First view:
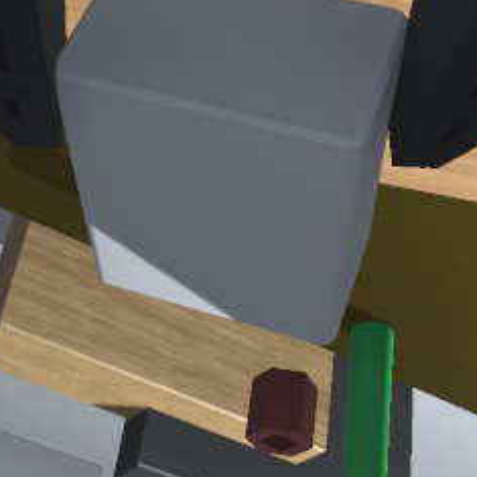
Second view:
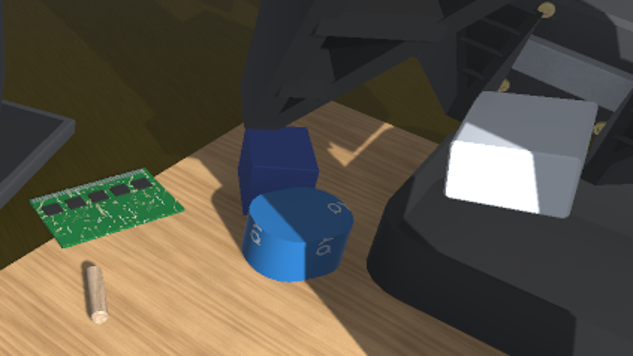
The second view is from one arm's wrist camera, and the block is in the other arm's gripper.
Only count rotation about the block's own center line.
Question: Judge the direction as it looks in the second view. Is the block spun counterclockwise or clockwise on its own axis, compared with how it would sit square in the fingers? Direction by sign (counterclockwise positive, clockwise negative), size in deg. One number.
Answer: 18.7
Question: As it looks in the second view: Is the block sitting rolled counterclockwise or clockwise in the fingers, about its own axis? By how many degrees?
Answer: Counterclockwise, 18.7°
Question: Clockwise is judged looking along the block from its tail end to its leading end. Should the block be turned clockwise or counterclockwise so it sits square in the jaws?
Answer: Counterclockwise
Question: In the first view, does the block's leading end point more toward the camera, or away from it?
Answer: Away
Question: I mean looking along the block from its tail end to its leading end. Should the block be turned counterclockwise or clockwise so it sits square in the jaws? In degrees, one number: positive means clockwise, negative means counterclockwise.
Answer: -18.7
